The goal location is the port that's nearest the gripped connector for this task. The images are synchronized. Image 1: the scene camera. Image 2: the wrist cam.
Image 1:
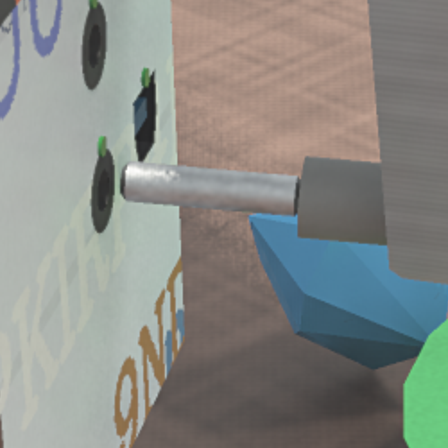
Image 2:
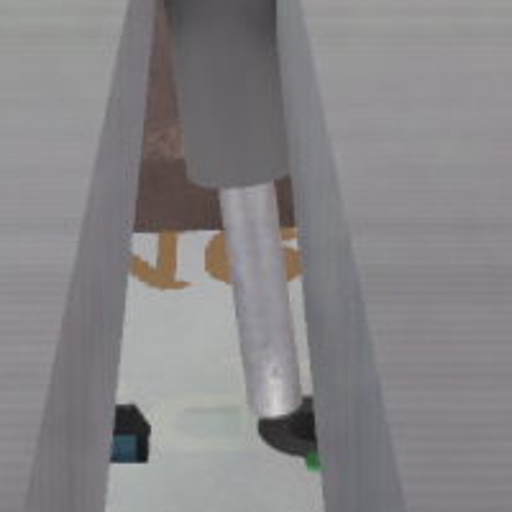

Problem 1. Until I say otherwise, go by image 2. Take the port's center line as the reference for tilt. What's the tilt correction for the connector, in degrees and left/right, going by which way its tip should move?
6° left
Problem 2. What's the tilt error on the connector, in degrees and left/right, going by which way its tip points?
6° right
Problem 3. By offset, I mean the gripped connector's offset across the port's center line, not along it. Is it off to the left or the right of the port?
left
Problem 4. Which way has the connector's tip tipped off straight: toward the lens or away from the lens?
Toward the lens, by 3°.
